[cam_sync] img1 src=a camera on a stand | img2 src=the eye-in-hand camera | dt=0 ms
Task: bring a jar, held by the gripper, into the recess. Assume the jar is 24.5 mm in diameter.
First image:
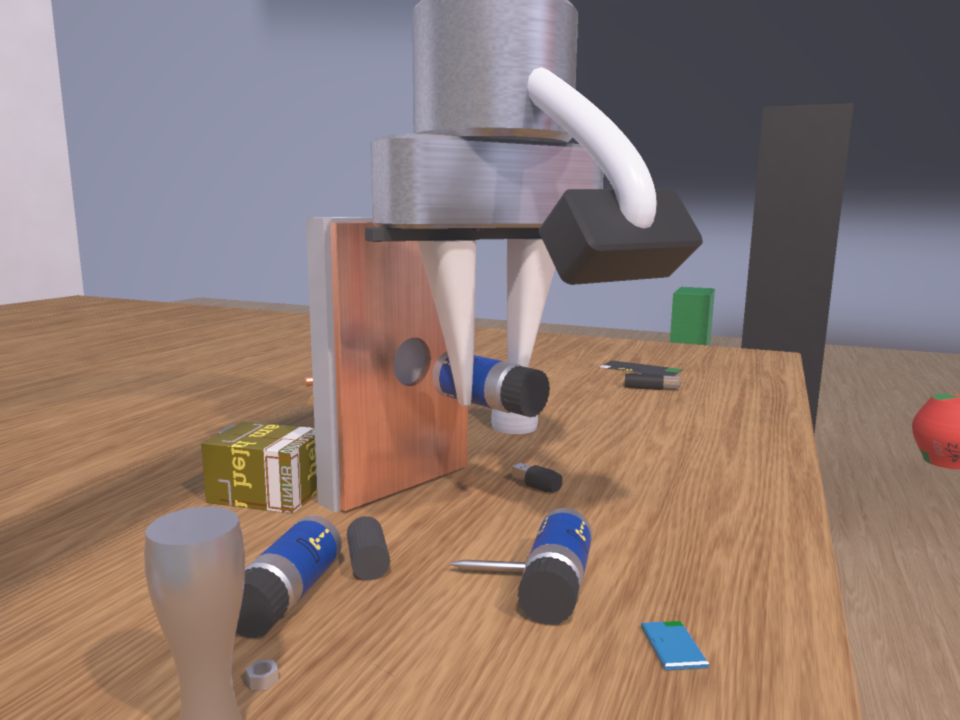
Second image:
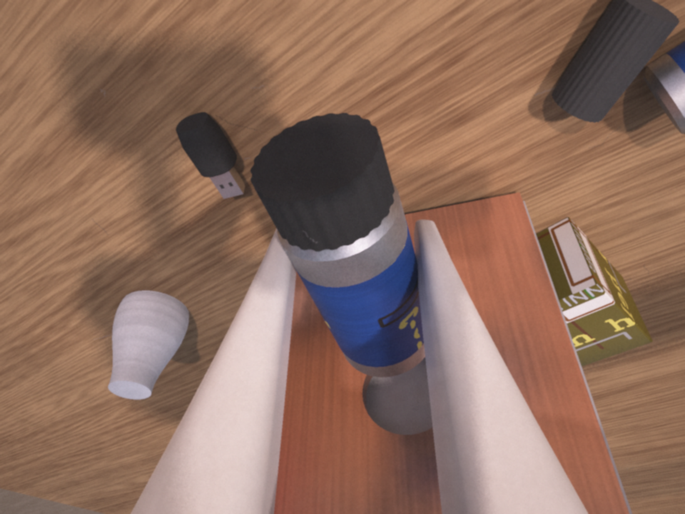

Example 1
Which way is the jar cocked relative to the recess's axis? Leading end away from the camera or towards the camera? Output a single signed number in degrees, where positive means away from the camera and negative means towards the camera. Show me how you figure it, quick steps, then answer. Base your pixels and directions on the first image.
If it were straight, the jar would be seen about 46° from end-on
It's seen about 46° from end-on
Its back end leans 46 - 46 = 0°
So: 0
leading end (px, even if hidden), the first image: (446, 372)
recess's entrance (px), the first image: (412, 361)
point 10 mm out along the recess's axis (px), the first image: (424, 364)
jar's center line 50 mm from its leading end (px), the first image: (517, 389)
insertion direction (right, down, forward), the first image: [-0.73, -0.16, 0.67]
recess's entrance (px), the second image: (407, 388)
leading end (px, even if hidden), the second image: (388, 337)
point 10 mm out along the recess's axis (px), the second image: (400, 373)
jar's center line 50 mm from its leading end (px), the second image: (332, 199)
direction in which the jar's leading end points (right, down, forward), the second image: [0.28, 0.63, 0.72]
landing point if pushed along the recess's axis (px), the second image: (407, 384)
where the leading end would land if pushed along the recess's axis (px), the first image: (412, 364)
